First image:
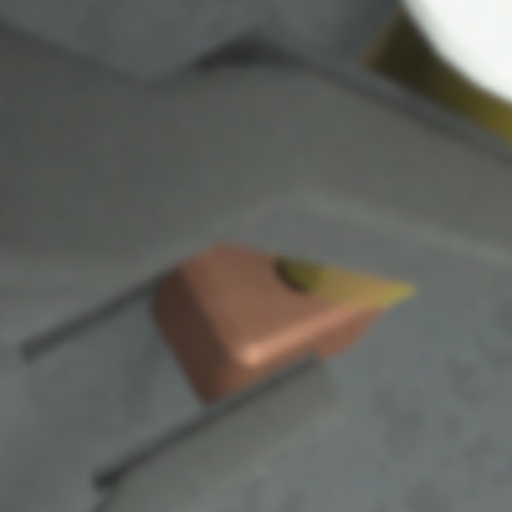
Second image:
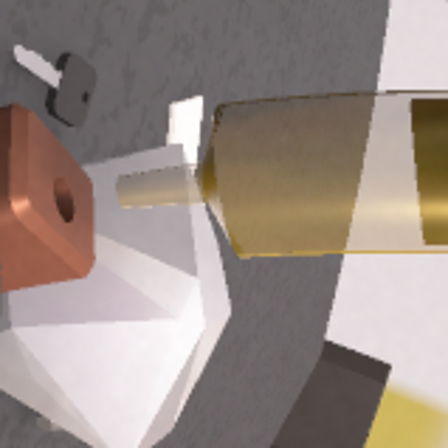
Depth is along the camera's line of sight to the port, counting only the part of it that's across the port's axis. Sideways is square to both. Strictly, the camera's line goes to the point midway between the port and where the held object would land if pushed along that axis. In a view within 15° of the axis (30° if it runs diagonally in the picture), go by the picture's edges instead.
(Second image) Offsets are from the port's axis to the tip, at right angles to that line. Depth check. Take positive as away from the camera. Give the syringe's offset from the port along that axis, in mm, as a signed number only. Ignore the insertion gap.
-3.3

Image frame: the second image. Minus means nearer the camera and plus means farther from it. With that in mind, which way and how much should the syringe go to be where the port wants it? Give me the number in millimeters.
+3.3 mm

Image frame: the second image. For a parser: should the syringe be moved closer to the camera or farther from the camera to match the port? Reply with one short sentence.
It should be moved farther from the camera.

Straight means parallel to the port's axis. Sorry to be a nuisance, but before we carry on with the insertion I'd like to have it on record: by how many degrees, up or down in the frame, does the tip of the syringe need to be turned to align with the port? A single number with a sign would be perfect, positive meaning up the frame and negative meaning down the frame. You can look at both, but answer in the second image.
-3.0°

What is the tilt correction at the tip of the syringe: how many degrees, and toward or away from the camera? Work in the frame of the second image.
2.9° toward the camera

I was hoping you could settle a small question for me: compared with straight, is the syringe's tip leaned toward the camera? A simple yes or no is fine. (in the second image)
No
